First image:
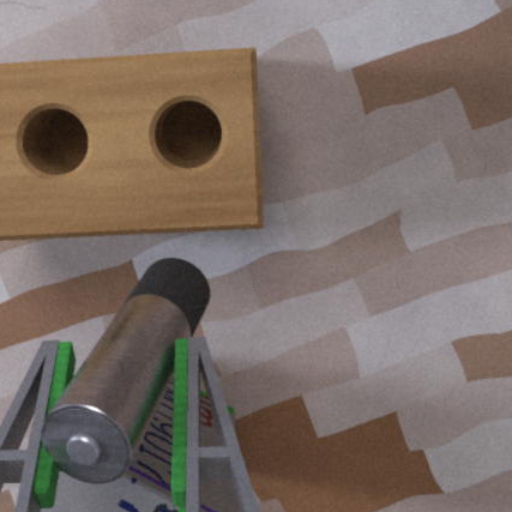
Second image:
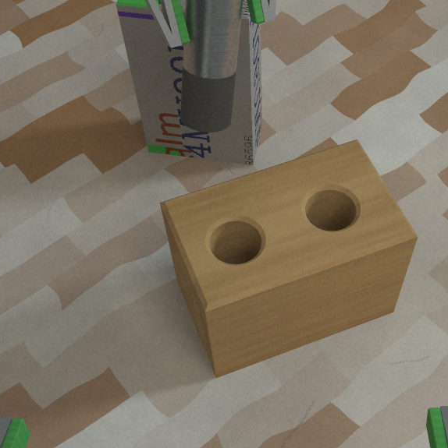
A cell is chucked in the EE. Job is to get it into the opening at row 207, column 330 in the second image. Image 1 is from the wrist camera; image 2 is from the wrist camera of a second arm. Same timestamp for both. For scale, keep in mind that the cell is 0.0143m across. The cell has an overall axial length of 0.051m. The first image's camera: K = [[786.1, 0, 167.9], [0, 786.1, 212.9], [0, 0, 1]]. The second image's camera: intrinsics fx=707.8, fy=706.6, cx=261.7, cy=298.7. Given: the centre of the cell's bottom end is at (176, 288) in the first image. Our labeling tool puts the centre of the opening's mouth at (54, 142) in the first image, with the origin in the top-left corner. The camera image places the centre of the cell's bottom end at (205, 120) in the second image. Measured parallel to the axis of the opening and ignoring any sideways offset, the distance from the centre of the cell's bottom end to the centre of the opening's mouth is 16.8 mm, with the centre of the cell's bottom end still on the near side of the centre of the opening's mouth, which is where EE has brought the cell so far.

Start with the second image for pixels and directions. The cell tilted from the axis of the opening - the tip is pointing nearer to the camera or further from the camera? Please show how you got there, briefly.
If it were straight, the cell would be seen about 44° from end-on
It's seen about 61° from end-on
Its back end leans 61 - 44 = 17° further from the camera, so its tip points nearer to the camera
Answer: nearer

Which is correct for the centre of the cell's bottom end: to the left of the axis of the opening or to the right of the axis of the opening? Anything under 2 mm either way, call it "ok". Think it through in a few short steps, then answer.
Tip at (205, 120), opening at (330, 207)
Gap along the axis ≈ 16.8 mm
Pushed straight in, it lands at (210, 159)
Its miss has a component of 120.8 px to the left
Scale that way ≈ 3.38 px/mm
Offset = 120.8 / 3.38 = 35.7 mm
Answer: left

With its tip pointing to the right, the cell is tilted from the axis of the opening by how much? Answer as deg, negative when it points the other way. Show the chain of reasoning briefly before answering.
Tip at (205, 120)
30 mm back along its center line: (213, 13)
If it were straight, that would be at (196, 33)
The difference has a component of 15.1 px to the right
At about 4.01 px/mm, that's 15.1 / 4.01 = 3.8 mm
Its back end leans asin(3.8 / 30) = 7° that way, so its tip points to the left
Answer: -7

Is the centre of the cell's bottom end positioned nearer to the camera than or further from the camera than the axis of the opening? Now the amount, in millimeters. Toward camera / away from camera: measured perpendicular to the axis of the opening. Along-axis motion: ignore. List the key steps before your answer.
The second image: tip at (205, 120), opening at (330, 207)
The first image: tip at (176, 288), opening at (54, 142)
Let g be the gap along the axis, d the offset away from the second image's camera, and s the offset to the right in the second image
s ≈ -35.8 mm
In the second image it looks 20.3 mm out along the axis: 0.6 g + 0.79 d + 0.11 s = 20.3
In the first image it looks 34.5 mm across the axis (down is positive): 0.84 d - 0.54 s = 34.5
Solving: g = 16.6 mm, d = 18.1 mm
Answer: further, 18.1 mm

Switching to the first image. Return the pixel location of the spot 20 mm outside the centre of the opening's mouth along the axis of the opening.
(33, 147)

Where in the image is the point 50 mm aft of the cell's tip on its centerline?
(84, 446)

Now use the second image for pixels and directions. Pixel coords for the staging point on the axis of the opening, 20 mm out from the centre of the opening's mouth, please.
(336, 162)

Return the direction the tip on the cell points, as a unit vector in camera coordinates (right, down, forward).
[-0.12, 0.73, 0.67]

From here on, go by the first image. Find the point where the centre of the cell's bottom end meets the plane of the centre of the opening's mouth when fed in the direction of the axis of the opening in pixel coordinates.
(180, 271)

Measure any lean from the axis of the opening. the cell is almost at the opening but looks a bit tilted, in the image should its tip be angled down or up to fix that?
its tip should be angled down.

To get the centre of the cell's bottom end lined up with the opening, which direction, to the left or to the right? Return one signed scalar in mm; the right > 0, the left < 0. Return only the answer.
-28.0

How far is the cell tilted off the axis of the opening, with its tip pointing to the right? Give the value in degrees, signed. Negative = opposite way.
13

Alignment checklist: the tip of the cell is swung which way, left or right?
right
